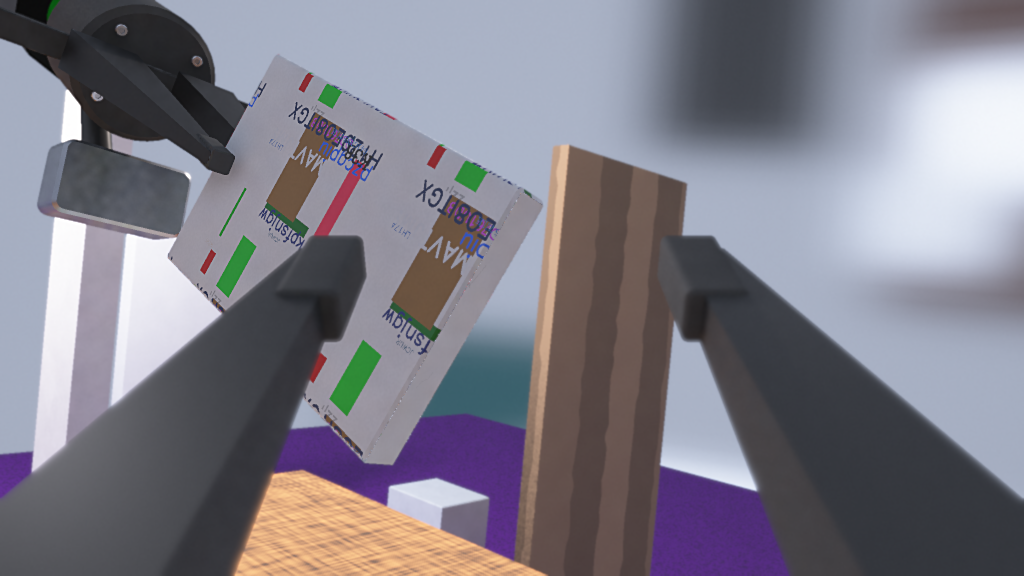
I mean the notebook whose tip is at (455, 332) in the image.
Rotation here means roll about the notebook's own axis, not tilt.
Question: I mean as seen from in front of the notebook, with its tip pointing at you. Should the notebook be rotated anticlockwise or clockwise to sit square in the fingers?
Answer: anticlockwise
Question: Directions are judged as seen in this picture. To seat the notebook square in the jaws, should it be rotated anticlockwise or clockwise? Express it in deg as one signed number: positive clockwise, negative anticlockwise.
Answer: -7
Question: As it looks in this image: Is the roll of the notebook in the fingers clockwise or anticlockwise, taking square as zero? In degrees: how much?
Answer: 7° clockwise
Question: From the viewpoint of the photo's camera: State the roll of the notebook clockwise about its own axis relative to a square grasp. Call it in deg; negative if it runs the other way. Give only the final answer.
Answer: +7
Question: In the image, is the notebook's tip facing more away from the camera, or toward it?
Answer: toward
